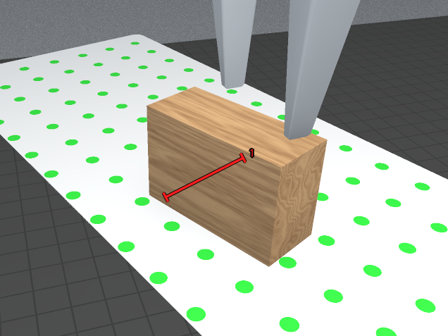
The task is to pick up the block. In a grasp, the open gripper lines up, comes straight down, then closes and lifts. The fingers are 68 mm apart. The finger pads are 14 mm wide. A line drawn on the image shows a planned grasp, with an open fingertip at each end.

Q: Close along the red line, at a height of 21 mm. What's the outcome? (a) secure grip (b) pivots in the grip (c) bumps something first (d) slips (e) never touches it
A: a
